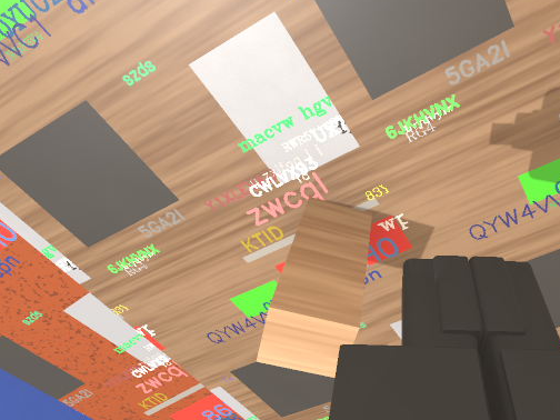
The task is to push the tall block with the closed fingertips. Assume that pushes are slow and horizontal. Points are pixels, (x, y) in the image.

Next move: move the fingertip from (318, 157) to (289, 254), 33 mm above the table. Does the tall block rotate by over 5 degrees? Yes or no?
Yes
